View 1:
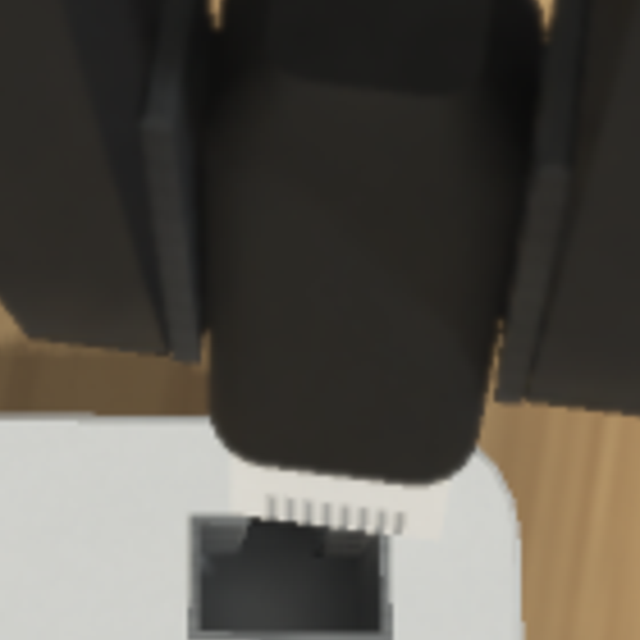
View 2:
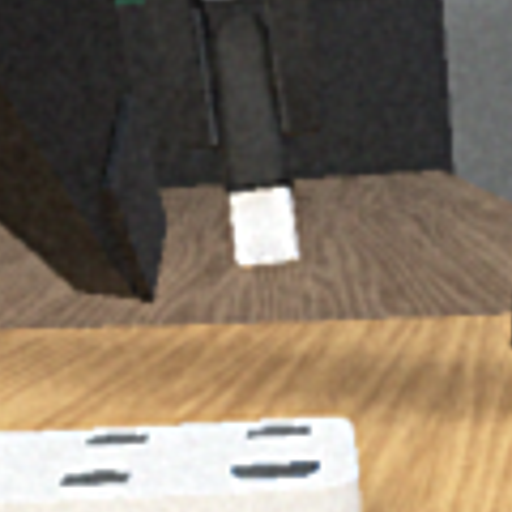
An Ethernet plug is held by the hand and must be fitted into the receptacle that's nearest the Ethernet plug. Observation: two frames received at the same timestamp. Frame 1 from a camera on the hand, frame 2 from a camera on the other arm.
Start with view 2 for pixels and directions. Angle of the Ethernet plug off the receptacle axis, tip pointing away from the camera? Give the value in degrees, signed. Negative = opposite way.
-11

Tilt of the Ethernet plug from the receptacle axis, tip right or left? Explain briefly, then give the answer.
Tip at (268, 262)
50 mm back along its center line: (241, 30)
If it were straight, that would be at (252, 22)
The difference has a component of 11.3 px left
At about 4.76 px/mm, that's 11.3 / 4.76 = 2.4 mm
Its top leans asin(2.4 / 50) = 3° that way, so its tip points right
Answer: right

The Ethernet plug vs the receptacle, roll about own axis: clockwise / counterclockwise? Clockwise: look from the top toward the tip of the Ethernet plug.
clockwise

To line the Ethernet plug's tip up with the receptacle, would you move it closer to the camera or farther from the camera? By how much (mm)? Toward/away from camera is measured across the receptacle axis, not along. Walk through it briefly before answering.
Tip at (268, 262), receptacle at (278, 431)
Gap along the axis ≈ 36.2 mm
Pushed straight in, it lands at (280, 430)
Its miss has a component of 1.1 px farther from the camera
Scale that way ≈ 1.14 px/mm
Offset = 1.1 / 1.14 = 1.0 mm
Answer: closer, 1.0 mm
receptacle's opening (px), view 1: (290, 578)
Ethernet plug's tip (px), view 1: (341, 473)
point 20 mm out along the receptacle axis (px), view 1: (313, 534)
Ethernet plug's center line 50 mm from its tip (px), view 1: (378, 29)
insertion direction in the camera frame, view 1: [-0.04, 0.28, 0.96]
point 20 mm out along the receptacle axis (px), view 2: (272, 339)
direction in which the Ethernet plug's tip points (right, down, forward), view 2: [0.11, 0.99, -0.11]
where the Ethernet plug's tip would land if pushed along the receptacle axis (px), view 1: (294, 563)

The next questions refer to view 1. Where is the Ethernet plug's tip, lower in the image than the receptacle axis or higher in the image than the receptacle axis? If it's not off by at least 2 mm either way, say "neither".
neither

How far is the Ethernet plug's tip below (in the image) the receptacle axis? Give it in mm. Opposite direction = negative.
-1.0

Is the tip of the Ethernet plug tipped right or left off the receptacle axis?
right
